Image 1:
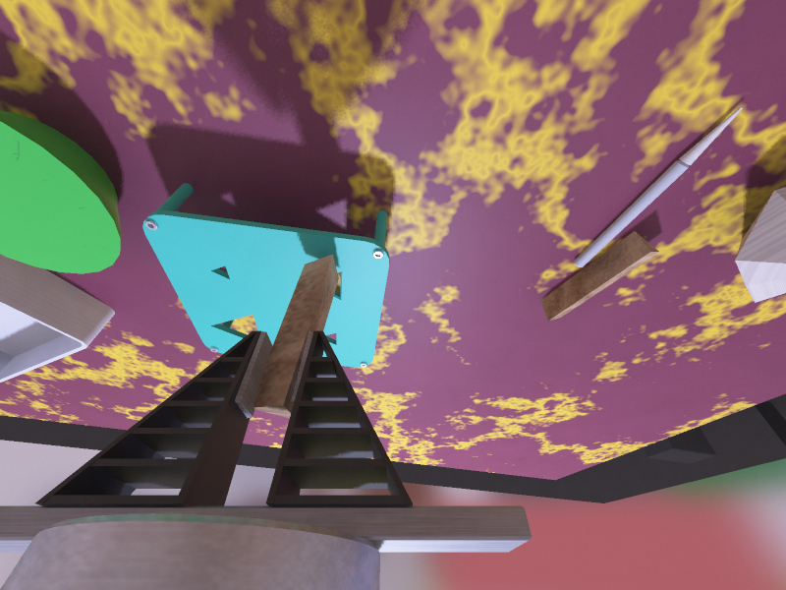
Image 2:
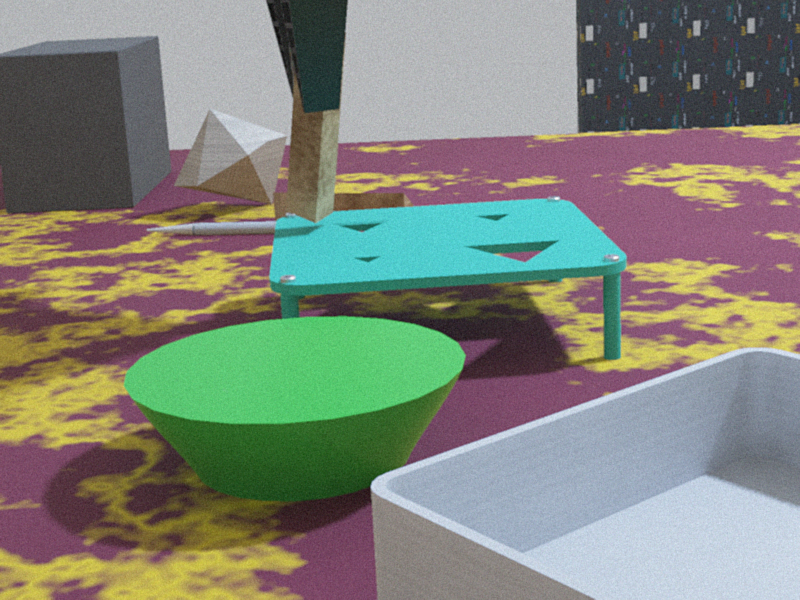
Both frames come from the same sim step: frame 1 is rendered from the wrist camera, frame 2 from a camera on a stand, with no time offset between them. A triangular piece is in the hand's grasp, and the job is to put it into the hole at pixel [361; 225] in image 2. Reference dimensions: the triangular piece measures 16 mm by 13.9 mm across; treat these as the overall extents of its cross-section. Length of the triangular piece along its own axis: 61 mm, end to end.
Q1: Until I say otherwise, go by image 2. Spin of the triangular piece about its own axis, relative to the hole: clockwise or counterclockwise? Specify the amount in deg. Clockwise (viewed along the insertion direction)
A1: 8° counterclockwise
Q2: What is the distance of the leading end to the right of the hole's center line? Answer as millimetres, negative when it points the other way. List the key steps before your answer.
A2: Leading end at (311, 215), hole at (361, 225)
Gap along the axis ≈ 4.5 mm
Pushed straight in, it lands at (312, 228)
Its miss has a component of 48.7 px left
Scale that way ≈ 2.97 px/mm
Offset = 48.7 / 2.97 = 16.4 mm
=> -16.4
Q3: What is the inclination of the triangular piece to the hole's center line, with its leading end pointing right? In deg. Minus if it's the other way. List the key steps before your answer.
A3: Leading end at (311, 215)
30 mm back along its center line: (317, 127)
If it were straight, that would be at (305, 126)
The difference has a component of 12.1 px right
At about 3.05 px/mm, that's 12.1 / 3.05 = 4.0 mm
Its tail end leans asin(4.0 / 30) = 8° that way, so its leading end points left
=> -8
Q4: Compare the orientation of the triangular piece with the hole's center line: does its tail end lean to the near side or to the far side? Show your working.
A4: If it were straight, the triangular piece would be seen about 79° from end-on
It's seen about 75° from end-on
Its tail end leans 79 - 75 = 4° to the near side, so its leading end points to the far side
=> Near side
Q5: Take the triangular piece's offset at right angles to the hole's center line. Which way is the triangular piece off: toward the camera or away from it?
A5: Toward the camera, 0.9 mm.
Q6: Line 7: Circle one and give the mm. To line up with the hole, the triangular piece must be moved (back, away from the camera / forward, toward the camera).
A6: Back, away from the camera, 0.9 mm
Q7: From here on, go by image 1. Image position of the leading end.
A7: (325, 266)
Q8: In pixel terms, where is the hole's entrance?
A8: (329, 285)
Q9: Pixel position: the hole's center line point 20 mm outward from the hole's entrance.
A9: (321, 318)
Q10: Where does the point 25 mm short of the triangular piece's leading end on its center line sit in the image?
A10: (308, 315)
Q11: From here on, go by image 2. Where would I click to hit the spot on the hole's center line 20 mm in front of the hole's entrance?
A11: (357, 166)
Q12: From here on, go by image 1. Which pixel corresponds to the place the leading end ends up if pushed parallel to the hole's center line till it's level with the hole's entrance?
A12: (327, 259)
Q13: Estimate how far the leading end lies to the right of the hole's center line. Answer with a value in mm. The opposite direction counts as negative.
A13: -3.9
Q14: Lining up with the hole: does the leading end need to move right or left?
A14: Right
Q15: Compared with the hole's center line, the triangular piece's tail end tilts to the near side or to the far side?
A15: Far side
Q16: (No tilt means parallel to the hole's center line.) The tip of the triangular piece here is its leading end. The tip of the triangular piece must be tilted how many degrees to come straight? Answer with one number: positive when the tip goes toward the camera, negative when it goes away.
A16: -8°
